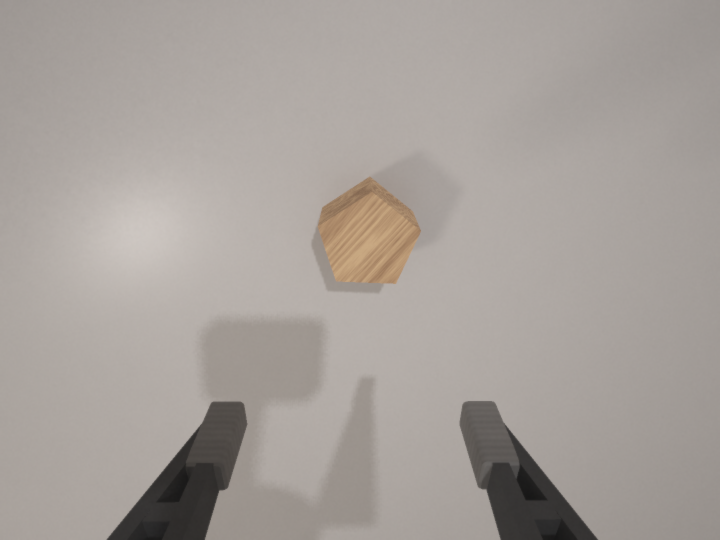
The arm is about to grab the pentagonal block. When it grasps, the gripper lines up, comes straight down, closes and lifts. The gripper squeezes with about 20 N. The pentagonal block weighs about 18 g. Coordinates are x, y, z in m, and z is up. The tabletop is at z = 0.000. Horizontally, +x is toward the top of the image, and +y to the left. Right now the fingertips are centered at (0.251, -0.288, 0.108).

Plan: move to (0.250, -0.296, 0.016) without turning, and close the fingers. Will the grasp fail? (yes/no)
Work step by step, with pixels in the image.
Open fingertips: (312, 259) and (428, 259)
Their height above the table: 0.016 m
Way in: clear.
The fingers overlap it by 0.010 m from their tips.
Width at the pads: 0.031 m
Once gripped, the pads press on it about 20° from head-on.
Weight: about 18 g
Center of mass: (367, 233), 0.011 m horizontally from the middle of where it's gripped
The pads can hold that.
Answer: no

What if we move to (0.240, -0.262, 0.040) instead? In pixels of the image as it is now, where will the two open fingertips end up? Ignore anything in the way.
(226, 304) and (354, 305)

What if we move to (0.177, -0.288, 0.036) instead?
(301, 412) and (408, 412)

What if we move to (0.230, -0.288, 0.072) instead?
(279, 377) and (429, 377)

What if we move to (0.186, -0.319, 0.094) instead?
(367, 521) and (517, 520)

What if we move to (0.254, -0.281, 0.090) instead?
(235, 356) and (422, 356)

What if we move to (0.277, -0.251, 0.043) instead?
(178, 221) and (323, 222)

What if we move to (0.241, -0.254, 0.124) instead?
(72, 505) and (314, 503)
